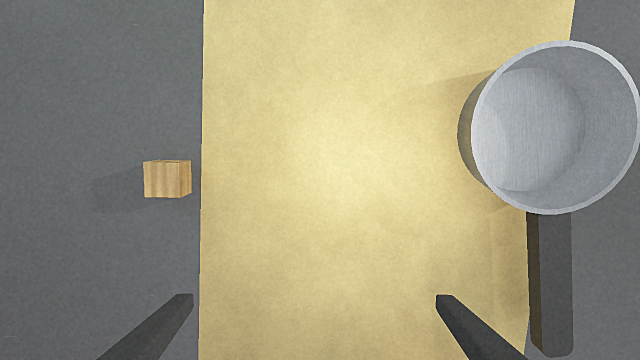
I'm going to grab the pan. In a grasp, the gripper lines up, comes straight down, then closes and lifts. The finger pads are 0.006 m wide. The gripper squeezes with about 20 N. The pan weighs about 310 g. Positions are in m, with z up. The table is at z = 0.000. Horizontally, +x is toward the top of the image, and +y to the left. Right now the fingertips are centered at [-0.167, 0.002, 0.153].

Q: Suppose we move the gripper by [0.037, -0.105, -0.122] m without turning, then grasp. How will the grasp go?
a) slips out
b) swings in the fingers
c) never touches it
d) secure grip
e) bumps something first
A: b

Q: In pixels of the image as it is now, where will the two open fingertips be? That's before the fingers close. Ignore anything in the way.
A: [413, 159] and [533, 160]

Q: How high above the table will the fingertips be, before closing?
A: 0.031 m

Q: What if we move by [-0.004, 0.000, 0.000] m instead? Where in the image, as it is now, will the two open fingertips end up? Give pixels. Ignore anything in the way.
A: [194, 311] and [435, 312]

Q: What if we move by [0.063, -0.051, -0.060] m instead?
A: [338, 114] and [505, 116]
